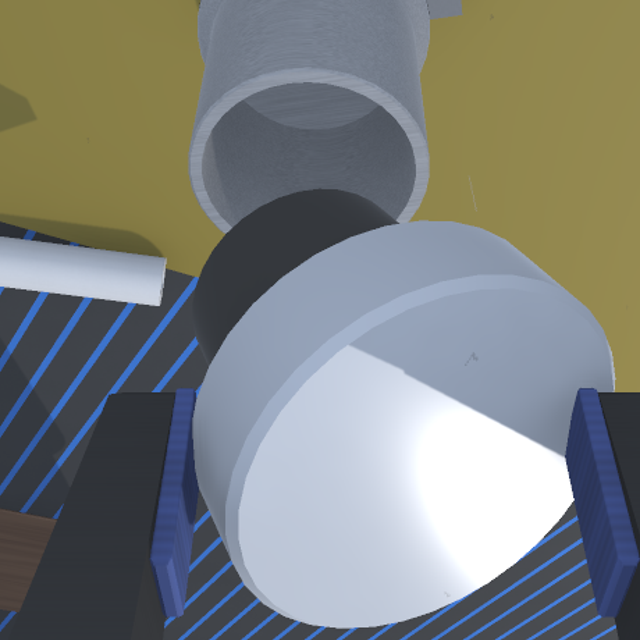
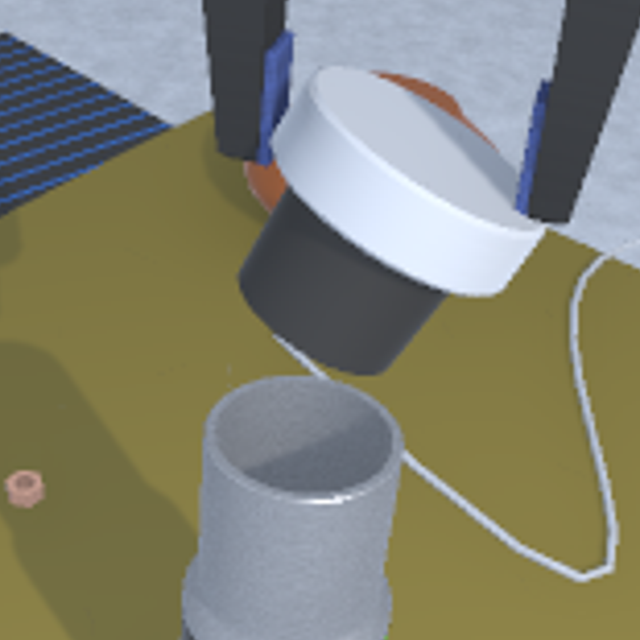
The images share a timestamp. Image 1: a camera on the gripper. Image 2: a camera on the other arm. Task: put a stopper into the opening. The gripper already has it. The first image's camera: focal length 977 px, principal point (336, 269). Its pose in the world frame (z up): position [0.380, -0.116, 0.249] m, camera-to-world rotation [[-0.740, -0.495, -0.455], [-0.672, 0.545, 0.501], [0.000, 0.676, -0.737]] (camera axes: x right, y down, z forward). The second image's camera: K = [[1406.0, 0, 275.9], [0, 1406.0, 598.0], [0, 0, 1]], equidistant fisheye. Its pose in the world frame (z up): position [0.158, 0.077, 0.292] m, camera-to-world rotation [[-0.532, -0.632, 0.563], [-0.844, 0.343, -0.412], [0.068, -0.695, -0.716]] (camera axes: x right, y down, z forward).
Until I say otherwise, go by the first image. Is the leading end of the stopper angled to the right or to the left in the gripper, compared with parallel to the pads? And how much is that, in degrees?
left, 24°

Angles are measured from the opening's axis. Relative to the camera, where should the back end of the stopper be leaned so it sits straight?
Away from the camera

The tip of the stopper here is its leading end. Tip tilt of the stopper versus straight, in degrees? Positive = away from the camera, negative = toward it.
+12°

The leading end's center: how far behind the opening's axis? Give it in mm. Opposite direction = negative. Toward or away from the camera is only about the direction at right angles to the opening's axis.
-0.1
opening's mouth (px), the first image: (309, 174)
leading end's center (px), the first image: (304, 294)
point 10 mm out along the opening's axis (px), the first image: (307, 215)
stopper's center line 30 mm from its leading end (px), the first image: (405, 427)
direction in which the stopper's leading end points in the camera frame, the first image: [-0.40, -0.48, 0.78]
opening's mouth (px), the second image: (304, 434)
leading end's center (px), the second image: (316, 315)
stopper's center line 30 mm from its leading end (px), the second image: (408, 181)
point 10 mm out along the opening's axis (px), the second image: (308, 392)
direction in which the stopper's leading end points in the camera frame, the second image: [-0.49, 0.65, 0.58]
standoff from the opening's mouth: 26.9 mm
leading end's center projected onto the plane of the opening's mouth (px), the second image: (304, 434)
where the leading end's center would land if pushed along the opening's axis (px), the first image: (308, 174)
